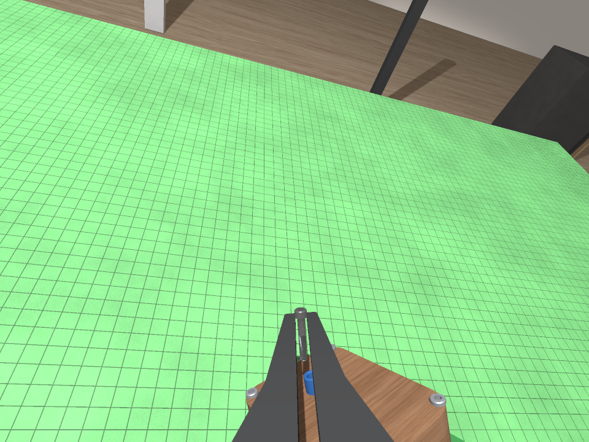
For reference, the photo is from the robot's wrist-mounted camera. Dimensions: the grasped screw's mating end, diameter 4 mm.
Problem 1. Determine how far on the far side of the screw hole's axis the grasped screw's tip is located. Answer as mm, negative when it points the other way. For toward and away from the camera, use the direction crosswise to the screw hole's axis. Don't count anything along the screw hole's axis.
-0.6
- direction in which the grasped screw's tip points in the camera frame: [0.07, 0.99, 0.15]
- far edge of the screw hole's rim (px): (311, 371)
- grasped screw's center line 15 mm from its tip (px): (301, 331)
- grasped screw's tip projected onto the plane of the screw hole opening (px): (307, 376)
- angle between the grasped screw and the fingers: 90°
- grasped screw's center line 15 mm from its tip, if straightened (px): (298, 332)

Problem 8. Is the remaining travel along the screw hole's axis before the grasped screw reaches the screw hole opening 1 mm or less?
no
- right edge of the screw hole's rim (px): (316, 373)
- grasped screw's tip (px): (303, 359)

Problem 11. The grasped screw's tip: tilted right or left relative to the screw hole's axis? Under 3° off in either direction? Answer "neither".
left

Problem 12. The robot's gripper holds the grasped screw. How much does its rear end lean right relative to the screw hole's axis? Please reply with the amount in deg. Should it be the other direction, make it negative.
7
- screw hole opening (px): (311, 374)
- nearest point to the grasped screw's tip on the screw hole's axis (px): (308, 357)

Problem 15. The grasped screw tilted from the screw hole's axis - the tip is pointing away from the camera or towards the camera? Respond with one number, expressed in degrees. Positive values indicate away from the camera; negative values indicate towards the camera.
1
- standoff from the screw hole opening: 9.4 mm

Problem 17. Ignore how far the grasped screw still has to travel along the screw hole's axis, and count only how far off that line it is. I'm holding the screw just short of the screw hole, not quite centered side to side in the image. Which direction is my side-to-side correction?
Rightward.

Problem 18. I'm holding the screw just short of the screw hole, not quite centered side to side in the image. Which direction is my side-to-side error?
Leftward.
